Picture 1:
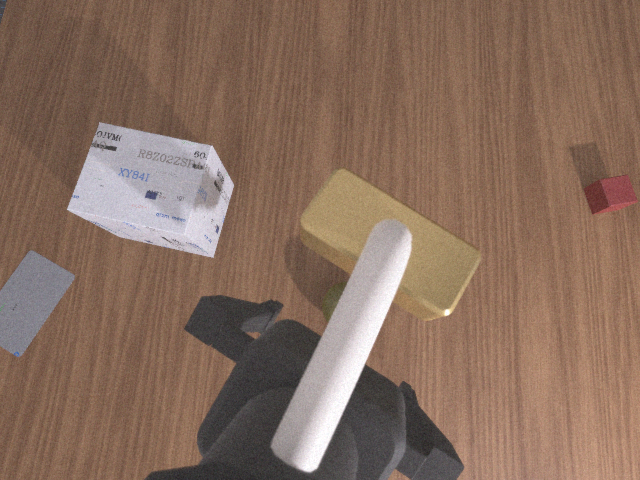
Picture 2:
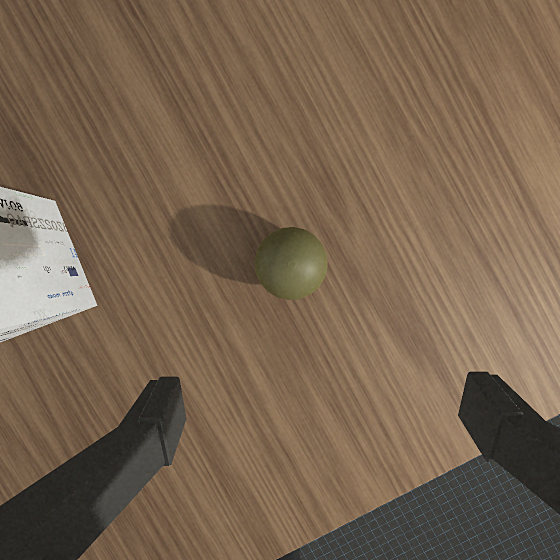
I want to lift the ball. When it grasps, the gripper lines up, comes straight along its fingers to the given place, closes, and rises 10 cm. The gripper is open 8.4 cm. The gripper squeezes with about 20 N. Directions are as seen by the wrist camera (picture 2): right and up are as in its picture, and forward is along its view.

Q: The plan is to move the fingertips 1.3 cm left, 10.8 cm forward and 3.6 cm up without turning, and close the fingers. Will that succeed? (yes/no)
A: yes

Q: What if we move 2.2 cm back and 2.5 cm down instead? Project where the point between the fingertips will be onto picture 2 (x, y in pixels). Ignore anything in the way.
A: [332, 534]

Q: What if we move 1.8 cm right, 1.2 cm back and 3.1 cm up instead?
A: [394, 295]
